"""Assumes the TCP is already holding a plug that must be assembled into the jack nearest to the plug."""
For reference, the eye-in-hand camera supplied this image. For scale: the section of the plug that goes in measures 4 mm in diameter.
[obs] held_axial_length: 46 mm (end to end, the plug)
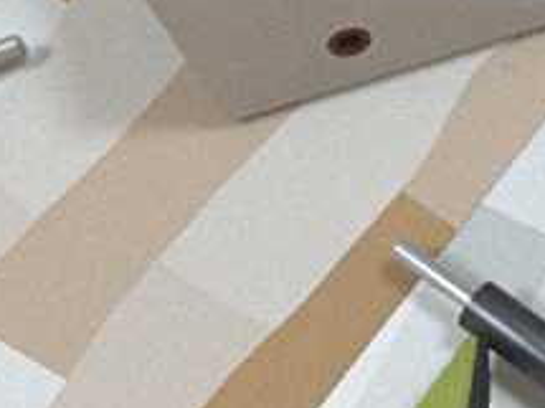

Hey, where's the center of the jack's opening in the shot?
(349, 42)
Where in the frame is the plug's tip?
(396, 245)
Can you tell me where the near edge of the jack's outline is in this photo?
(347, 34)
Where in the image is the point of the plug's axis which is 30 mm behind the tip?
(530, 343)
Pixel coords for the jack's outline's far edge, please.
(351, 50)
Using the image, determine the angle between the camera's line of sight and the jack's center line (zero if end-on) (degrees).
55°
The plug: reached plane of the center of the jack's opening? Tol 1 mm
no
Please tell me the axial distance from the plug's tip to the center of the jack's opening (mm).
37 mm
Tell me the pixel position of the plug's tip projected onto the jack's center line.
(410, 225)
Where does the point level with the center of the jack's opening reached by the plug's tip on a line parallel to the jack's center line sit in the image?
(339, 69)
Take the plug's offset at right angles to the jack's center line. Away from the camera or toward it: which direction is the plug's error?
Away from the camera.
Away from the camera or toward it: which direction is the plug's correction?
Toward the camera.
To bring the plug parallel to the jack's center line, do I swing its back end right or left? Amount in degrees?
left, 33°
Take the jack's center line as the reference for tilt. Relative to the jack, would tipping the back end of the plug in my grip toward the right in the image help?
No
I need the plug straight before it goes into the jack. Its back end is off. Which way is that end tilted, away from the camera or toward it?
Toward the camera.
